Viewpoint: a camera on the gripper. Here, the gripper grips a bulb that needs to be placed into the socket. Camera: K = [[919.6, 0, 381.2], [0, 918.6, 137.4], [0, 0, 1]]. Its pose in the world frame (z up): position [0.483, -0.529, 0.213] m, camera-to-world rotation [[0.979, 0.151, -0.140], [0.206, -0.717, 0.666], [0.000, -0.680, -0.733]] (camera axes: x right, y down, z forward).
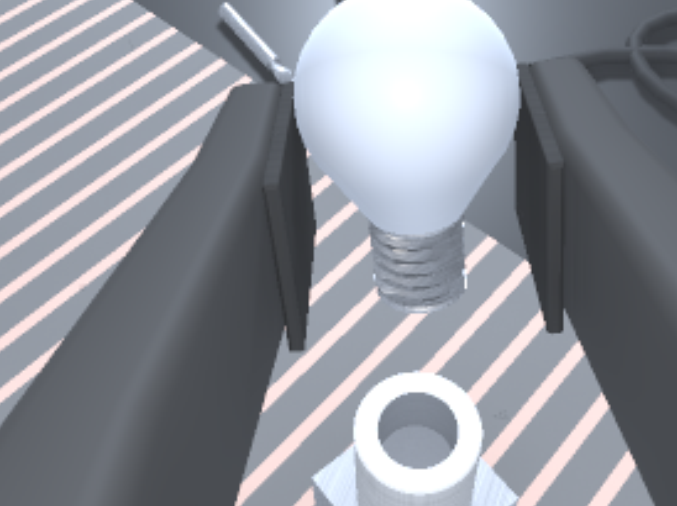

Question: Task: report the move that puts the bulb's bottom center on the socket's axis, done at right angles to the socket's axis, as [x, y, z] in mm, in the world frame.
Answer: [1.2, -2.3, 0.0]
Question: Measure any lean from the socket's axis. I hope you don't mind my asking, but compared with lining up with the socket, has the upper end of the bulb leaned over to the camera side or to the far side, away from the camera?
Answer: Far side
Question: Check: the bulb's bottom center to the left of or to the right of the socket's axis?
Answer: left
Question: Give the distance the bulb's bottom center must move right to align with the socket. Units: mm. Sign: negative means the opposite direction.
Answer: +0.9
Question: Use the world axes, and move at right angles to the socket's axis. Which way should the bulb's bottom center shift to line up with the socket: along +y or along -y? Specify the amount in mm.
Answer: -y, 2.3 mm
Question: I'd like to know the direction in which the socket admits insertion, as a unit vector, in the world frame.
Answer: [0.00, 0.00, -1.00]
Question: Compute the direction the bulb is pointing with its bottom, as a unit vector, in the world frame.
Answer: [0.15, -0.30, -0.94]
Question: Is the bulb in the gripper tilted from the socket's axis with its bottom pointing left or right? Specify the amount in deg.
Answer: right, 6.3°
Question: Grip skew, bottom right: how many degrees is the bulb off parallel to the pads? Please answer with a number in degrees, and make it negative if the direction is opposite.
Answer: 0.0
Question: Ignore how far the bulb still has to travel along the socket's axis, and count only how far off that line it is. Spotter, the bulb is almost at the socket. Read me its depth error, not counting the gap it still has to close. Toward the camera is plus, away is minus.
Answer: -2.5 mm
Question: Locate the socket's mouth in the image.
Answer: (418, 429)
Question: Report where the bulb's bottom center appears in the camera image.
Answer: (421, 286)
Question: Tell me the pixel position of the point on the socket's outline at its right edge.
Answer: (458, 432)
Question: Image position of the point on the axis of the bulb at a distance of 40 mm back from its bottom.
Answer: (401, 37)
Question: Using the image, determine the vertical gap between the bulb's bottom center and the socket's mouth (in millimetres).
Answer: 42.5 mm
